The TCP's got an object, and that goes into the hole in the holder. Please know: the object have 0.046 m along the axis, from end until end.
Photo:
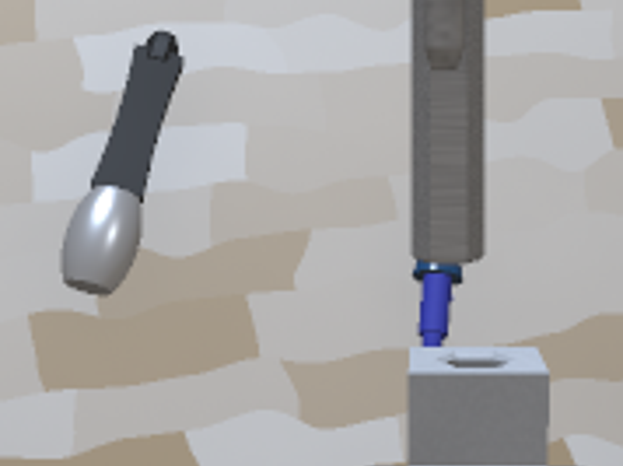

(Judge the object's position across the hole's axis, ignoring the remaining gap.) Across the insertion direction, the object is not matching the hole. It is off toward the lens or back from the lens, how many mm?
Toward the lens, 6.9 mm.

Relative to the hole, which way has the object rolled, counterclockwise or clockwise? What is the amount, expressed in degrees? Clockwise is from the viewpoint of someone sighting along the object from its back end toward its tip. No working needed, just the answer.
0°

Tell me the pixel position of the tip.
(448, 260)

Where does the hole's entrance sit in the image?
(475, 359)

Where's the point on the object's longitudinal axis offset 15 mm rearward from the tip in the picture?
(448, 127)

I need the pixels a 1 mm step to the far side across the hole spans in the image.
1.7

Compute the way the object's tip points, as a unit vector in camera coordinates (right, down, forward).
[0.00, 1.00, 0.07]

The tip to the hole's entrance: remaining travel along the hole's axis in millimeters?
12.7 mm

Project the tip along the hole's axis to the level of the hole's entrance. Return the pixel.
(447, 371)
